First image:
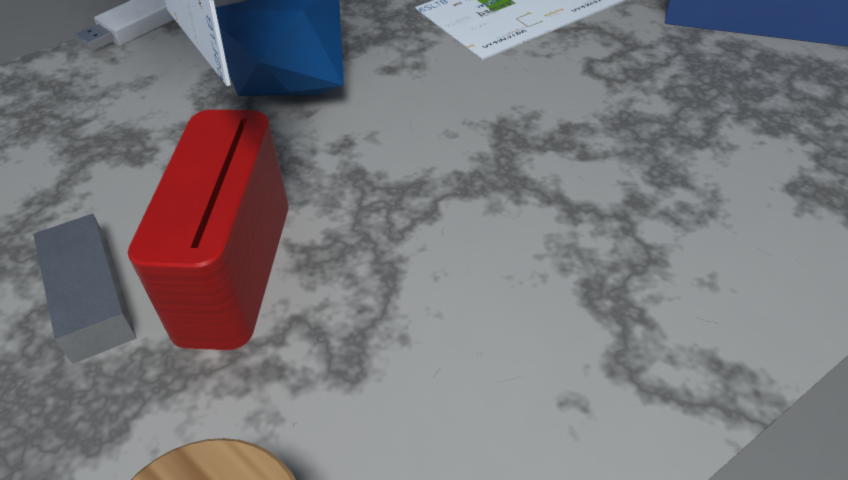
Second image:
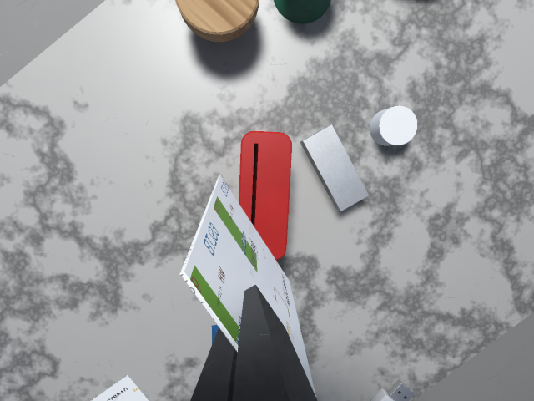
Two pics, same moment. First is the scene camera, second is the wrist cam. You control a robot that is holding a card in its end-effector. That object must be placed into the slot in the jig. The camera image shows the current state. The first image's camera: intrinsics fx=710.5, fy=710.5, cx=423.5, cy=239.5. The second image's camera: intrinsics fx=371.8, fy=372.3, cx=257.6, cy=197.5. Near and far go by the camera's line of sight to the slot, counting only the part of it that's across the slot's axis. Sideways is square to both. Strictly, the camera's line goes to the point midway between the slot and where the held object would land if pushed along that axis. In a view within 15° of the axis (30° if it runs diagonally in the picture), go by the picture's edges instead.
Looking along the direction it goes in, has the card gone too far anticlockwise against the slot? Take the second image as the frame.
Yes
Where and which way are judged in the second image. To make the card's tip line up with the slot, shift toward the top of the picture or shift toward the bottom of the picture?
Up
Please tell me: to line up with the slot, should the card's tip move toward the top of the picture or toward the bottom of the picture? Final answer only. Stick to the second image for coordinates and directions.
Up
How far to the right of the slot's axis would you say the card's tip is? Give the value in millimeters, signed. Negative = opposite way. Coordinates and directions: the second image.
-0.5
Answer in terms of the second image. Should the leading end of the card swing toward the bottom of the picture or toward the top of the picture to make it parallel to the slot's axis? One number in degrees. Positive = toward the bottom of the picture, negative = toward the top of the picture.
8
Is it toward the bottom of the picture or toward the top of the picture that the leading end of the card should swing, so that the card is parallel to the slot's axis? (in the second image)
Down
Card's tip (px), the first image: (196, 44)
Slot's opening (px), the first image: (221, 177)
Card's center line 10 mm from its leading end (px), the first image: (187, 6)
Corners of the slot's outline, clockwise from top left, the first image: (241, 119), (247, 119), (198, 247), (190, 246)
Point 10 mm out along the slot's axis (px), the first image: (213, 151)
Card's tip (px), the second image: (255, 230)
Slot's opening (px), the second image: (254, 197)
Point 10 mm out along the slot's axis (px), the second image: (254, 200)
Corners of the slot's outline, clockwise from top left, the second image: (254, 143), (258, 144), (253, 250), (249, 249)
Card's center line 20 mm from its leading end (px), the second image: (256, 249)
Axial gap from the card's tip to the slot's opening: 38.2 mm
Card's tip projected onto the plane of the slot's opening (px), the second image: (253, 215)
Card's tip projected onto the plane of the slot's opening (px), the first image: (229, 156)
